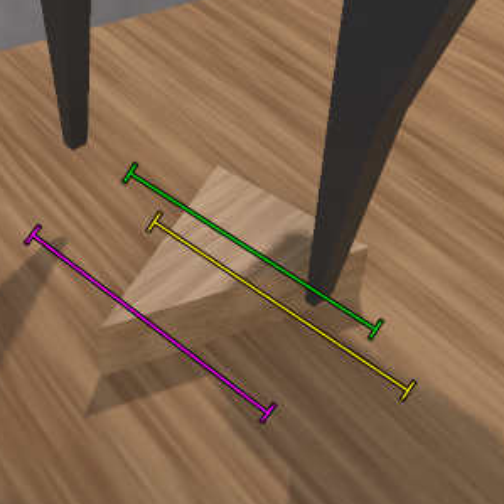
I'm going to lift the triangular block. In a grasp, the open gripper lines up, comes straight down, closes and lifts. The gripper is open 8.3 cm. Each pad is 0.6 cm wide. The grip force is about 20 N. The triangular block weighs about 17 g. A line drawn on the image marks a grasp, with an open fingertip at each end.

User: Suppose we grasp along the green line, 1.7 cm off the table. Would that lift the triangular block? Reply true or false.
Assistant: false
